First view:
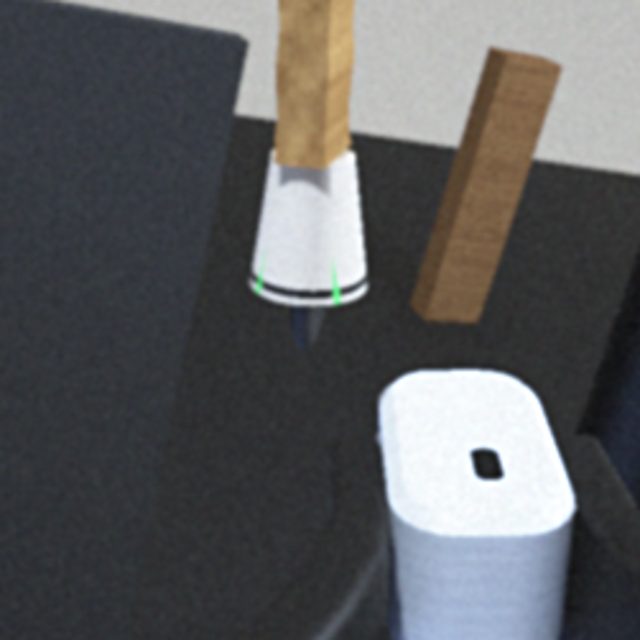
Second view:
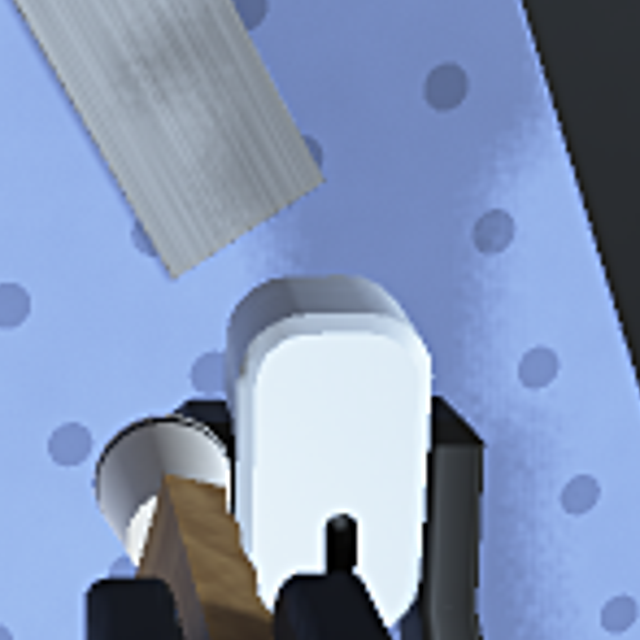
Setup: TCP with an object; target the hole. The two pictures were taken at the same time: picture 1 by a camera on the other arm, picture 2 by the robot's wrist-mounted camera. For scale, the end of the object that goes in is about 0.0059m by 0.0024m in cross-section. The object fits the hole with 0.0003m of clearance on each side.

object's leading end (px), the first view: (306, 342)
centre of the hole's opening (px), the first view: (486, 463)
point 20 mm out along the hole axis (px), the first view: (499, 268)
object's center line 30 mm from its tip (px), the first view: (316, 42)
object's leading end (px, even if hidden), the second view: (155, 455)
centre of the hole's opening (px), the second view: (340, 547)
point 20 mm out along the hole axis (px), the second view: (373, 636)
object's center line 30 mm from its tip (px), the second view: (192, 590)
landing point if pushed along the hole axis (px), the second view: (151, 428)
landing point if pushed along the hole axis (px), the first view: (307, 408)
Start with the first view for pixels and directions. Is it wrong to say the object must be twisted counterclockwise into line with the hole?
No
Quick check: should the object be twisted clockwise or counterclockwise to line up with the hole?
counterclockwise
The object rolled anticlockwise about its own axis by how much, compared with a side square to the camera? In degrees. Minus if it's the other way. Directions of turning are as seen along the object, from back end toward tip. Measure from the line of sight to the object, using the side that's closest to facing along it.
-14.6
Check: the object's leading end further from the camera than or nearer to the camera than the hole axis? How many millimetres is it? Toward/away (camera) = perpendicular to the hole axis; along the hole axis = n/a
further, 10.7 mm
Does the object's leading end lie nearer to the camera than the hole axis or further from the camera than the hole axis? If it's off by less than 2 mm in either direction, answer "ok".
further
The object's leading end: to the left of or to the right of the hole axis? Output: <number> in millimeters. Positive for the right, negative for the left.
-18.3
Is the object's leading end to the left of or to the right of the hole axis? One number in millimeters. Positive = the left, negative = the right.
18.3
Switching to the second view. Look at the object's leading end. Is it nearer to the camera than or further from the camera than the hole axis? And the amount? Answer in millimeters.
nearer, 16.0 mm
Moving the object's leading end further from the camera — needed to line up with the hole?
yes
